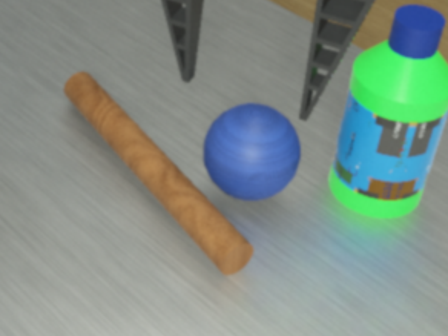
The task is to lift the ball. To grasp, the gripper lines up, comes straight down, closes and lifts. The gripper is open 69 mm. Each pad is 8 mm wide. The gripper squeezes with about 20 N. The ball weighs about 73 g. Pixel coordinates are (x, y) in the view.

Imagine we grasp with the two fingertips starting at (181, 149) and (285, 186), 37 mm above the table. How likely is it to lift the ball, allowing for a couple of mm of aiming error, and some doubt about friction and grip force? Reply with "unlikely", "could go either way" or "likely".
unlikely
